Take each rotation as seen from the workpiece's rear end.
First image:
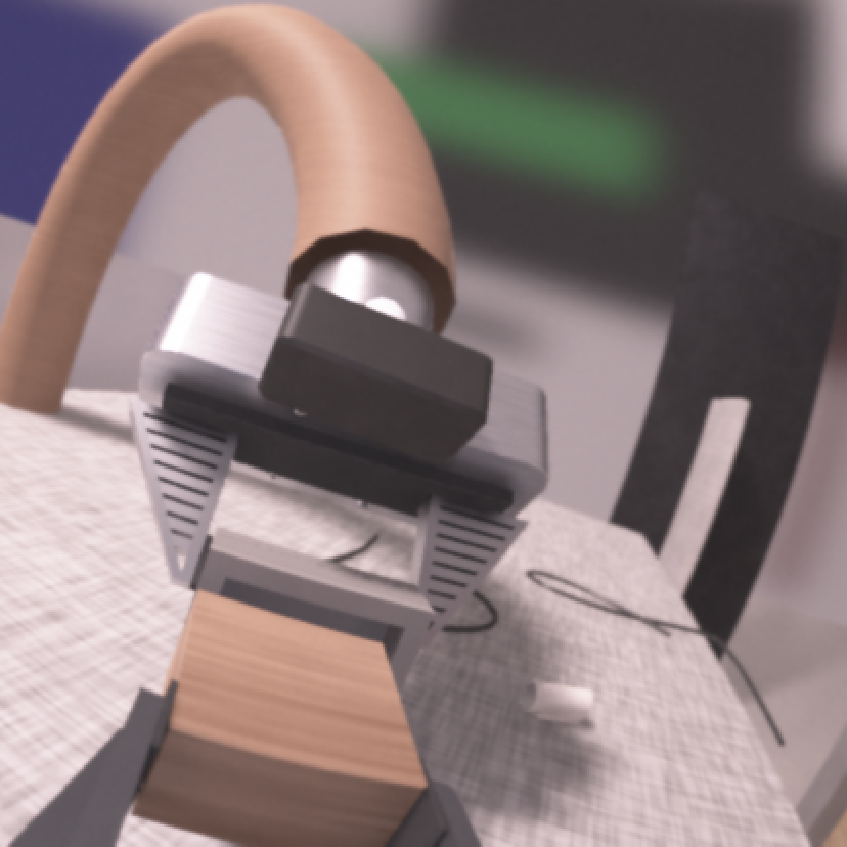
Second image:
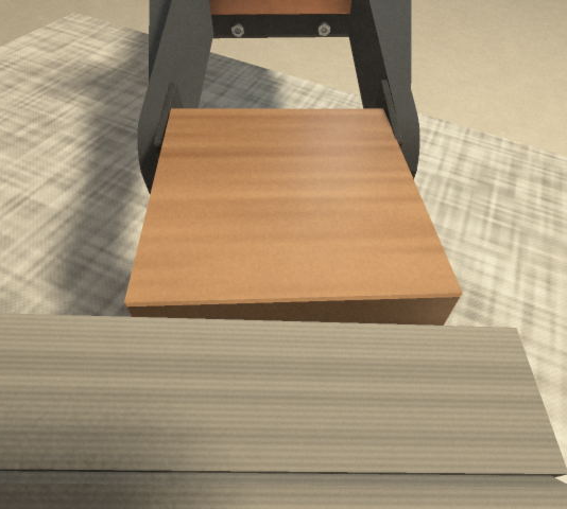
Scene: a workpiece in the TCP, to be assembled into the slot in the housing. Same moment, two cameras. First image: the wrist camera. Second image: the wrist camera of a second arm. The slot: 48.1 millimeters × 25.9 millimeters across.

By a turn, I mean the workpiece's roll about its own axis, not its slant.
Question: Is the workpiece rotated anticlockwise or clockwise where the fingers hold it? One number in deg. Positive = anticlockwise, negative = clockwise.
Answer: 2
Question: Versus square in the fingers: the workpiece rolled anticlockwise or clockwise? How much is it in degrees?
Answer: 2 degrees anticlockwise
